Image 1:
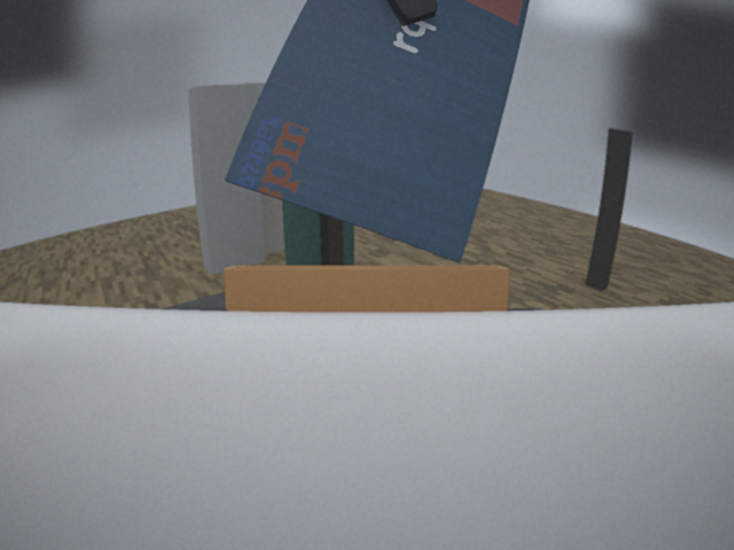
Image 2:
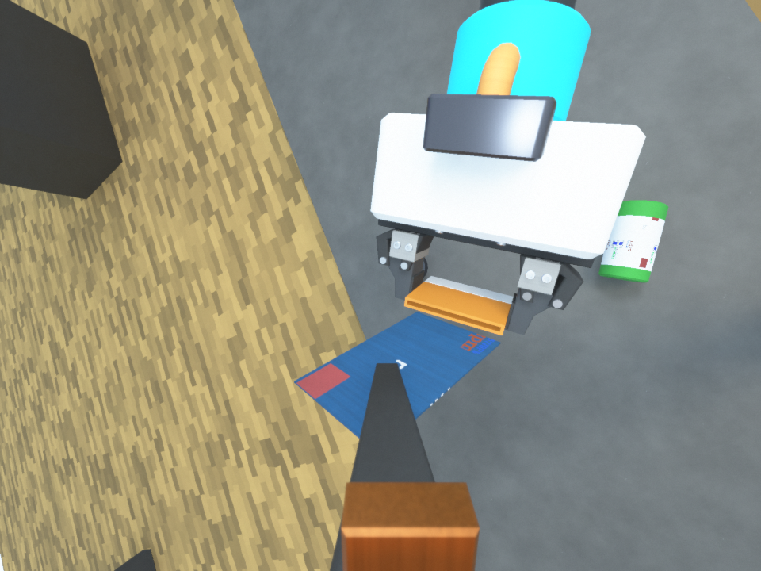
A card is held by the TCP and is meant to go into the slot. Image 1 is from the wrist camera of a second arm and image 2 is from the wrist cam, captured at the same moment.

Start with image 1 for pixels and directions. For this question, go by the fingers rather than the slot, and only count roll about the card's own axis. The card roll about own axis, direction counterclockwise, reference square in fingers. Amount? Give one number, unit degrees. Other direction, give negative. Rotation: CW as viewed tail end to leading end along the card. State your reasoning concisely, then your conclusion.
Across its leading end, its midline runs from (230, 183) to (454, 261)
Square in the fingers, that would run from (230, 182) to (453, 261)
So it's rolled about 2° clockwise
So: -2
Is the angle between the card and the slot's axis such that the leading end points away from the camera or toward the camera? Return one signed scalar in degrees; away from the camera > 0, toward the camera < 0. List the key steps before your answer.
If it were straight, the card would be seen about 91° from end-on
It's seen about 98° from end-on
Its tail end leans 98 - 91 = 7° away from the camera, so its leading end points toward the camera
So: -7
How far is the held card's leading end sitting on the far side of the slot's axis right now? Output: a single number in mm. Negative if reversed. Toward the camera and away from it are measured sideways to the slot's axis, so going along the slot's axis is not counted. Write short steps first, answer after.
Image 1: leading end at (344, 221), slot at (367, 267)
Image 2: leading end at (454, 325), slot at (451, 315)
Let g be the gap along the axis, d the offset away from image 1's camera, and s the offset to the right in image 1
s ≈ -4.6 mm
In image 1 it looks 9.5 mm out along the axis: 1.0 g + 0.1 d = 9.5
In image 2 it looks 3.9 mm out along the axis: 0.44 g + 0.83 d + 0.34 s = 3.9
Solving: g = 9.3 mm, d = 1.6 mm
So: +1.6
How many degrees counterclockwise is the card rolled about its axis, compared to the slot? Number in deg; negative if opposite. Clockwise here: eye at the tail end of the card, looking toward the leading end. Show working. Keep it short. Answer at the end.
Across its leading end, its midline runs from (230, 183) to (454, 261)
Matched to the slot, that would run from (234, 186) to (459, 261)
So it's rolled about 8° counterclockwise
So: +8
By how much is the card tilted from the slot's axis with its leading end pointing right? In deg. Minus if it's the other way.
-19
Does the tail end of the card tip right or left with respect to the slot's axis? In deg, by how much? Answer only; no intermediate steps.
right, 19°
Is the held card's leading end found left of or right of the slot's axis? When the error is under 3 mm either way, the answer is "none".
left
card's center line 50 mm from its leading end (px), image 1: (413, 32)
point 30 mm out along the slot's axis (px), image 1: (367, 124)
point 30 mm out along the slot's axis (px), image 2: (436, 336)
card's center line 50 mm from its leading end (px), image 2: (392, 368)
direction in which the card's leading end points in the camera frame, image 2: [0.72, -0.31, 0.63]
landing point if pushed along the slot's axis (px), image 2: (458, 319)
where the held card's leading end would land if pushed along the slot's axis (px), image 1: (344, 266)
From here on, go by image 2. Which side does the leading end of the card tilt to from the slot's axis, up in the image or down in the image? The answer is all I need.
up
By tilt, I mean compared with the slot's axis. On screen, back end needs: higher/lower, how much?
Higher, 6°
